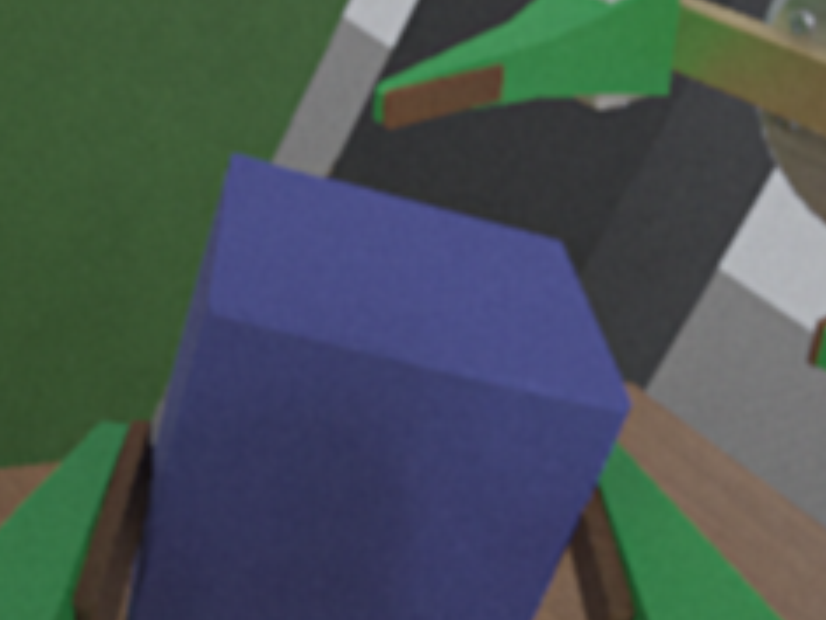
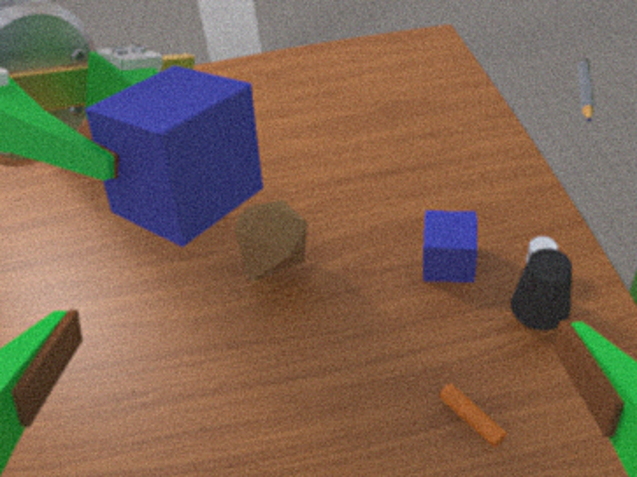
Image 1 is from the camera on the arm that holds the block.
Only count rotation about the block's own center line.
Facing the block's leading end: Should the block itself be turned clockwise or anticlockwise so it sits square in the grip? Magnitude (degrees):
Clockwise, 15°
